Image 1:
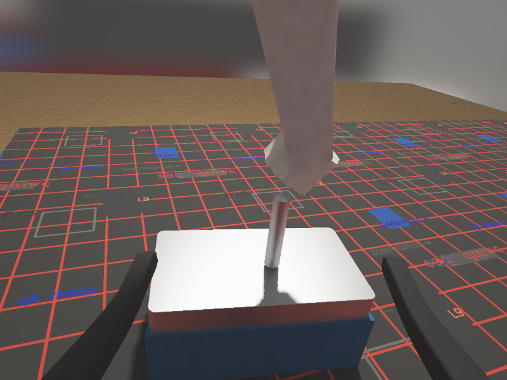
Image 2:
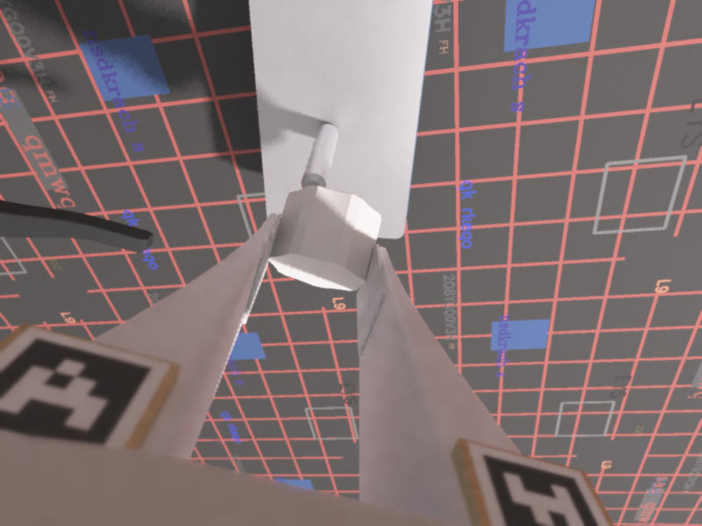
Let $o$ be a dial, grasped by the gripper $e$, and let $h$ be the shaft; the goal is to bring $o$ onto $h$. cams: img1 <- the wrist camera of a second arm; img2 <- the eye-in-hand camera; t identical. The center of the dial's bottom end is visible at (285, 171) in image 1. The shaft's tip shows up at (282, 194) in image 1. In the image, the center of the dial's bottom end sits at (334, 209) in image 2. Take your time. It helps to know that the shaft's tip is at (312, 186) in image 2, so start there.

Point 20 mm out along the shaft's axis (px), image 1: (288, 153)
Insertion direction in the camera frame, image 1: [-0.09, 0.88, 0.46]
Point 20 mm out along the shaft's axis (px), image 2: (302, 223)
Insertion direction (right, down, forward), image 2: [0.08, -0.61, 0.79]
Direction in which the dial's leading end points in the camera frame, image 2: [0.23, -0.92, 0.31]
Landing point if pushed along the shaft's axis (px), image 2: (337, 195)
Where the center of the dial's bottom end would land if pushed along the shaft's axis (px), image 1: (283, 186)

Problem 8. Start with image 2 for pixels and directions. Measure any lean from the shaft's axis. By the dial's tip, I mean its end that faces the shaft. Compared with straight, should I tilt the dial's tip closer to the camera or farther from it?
Farther from the camera.

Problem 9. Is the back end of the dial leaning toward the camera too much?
No

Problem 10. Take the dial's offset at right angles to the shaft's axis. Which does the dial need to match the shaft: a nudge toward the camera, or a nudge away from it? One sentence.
It needs a nudge toward the camera.

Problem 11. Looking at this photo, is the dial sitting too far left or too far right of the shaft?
It's sitting too far right.

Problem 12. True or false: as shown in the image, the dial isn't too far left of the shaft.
True

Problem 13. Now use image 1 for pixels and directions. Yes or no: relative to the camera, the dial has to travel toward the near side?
Yes

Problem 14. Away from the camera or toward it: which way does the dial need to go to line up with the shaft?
toward
